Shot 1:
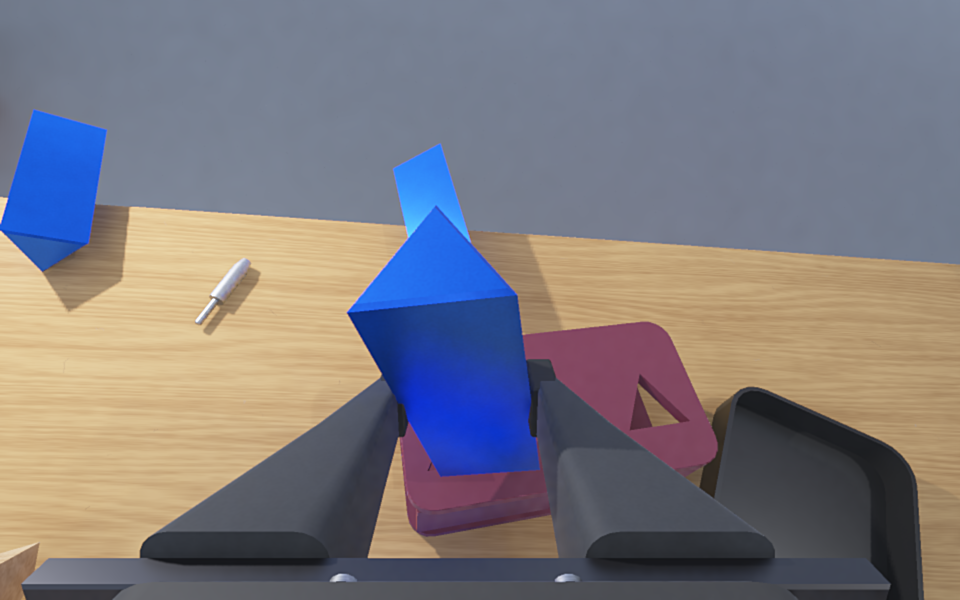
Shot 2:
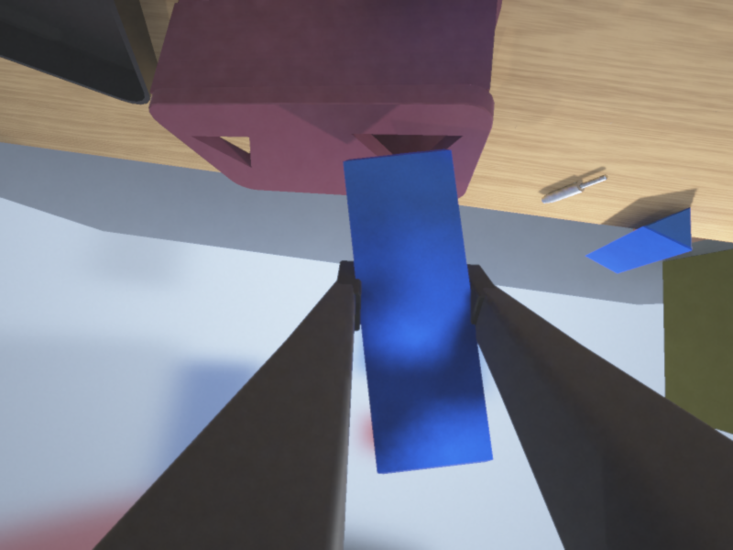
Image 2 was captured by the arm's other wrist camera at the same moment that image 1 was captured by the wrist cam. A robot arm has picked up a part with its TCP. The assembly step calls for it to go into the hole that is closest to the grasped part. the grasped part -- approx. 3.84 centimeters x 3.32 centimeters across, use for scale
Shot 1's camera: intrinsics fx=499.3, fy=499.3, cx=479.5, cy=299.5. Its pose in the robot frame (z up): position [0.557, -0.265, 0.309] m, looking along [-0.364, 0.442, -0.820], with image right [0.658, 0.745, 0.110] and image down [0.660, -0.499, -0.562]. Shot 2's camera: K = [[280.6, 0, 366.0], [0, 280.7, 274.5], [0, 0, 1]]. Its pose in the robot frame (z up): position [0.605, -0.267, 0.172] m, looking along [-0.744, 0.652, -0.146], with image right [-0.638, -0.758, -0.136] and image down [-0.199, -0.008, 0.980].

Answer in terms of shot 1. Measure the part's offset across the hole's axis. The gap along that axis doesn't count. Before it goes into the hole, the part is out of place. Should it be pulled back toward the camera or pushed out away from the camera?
Pushed out

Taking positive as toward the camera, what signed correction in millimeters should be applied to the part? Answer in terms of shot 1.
-7 mm

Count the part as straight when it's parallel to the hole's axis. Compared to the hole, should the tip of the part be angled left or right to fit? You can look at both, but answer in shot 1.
Left.

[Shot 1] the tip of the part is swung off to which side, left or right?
right

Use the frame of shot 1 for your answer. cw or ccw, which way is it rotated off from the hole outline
cw

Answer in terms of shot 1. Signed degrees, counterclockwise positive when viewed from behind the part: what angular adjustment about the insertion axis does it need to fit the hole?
+10

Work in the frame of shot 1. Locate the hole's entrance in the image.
[473, 433]

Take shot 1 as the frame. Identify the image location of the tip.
[489, 446]

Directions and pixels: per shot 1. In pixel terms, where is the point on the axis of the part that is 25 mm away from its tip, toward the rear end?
[480, 419]

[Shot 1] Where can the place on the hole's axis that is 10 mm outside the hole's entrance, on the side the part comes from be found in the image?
[476, 425]

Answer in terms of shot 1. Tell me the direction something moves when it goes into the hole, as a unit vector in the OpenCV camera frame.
[-0.11, 0.56, 0.82]

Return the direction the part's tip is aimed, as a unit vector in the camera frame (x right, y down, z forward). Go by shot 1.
[0.14, 0.62, 0.77]

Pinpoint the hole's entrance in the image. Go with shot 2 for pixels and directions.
[405, 153]

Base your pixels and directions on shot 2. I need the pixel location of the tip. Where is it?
[393, 166]

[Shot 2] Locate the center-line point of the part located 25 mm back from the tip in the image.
[401, 229]

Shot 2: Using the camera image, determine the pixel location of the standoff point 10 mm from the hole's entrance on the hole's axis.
[403, 175]

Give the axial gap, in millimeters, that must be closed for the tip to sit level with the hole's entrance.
12 mm

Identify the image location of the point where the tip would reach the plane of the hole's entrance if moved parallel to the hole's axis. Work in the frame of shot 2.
[397, 138]

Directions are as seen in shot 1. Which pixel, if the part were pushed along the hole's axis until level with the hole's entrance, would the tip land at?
[485, 456]

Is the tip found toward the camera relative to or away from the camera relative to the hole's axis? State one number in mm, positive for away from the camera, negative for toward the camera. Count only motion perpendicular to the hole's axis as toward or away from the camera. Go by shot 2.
-10

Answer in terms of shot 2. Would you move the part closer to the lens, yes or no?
No
